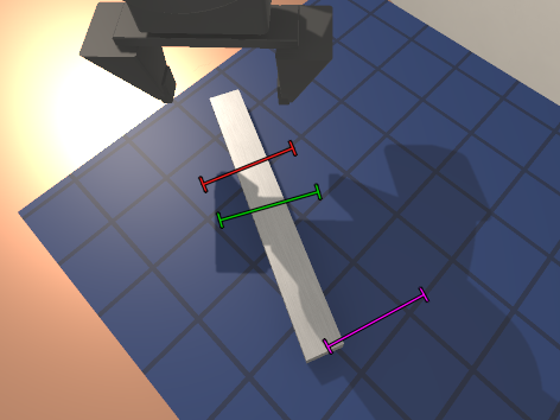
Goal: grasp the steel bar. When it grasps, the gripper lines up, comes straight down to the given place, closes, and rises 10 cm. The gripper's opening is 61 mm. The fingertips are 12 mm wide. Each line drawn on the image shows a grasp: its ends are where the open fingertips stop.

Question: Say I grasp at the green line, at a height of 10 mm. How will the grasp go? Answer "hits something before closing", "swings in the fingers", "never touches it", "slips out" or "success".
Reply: success
